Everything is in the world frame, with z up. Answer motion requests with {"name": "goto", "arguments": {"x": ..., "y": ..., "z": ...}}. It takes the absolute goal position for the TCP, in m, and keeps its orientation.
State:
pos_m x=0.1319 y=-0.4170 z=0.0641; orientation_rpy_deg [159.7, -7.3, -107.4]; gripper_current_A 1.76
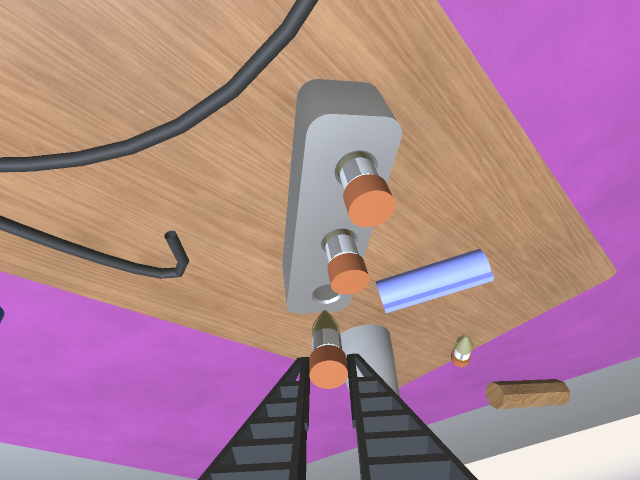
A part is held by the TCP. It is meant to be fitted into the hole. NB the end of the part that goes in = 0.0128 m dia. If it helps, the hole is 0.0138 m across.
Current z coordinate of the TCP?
0.0641 m
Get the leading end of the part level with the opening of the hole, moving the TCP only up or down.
{"name": "goto", "arguments": {"x": 0.1319, "y": -0.4170, "z": 0.0559}}
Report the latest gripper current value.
1.76 A
